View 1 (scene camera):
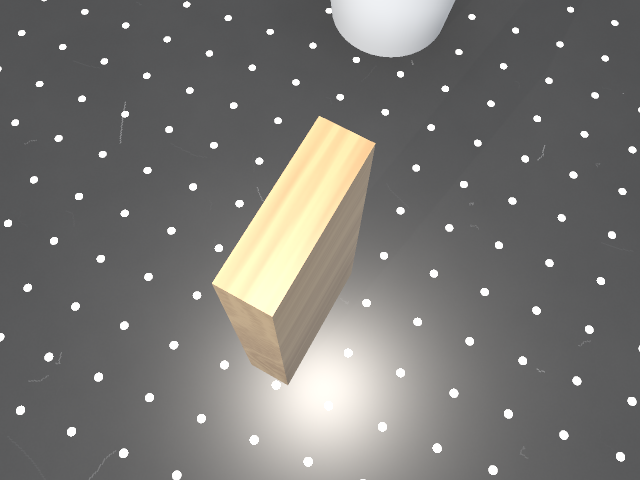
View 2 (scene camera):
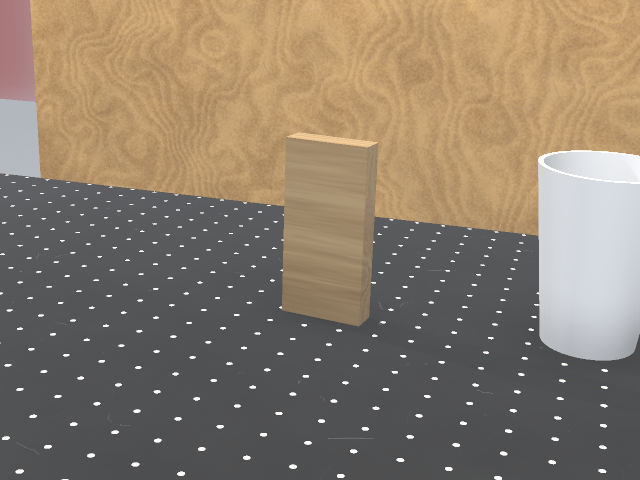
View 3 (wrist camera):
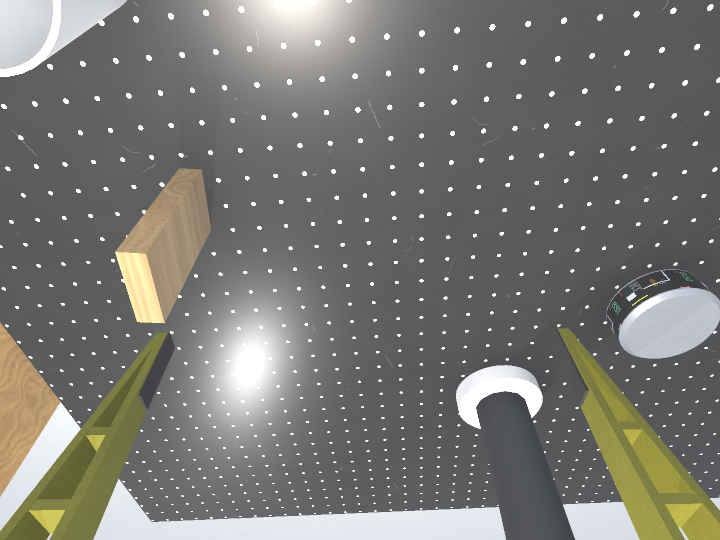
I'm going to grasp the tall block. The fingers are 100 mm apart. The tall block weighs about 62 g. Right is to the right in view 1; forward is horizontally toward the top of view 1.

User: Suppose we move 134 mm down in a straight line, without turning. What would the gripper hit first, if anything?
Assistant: Nothing
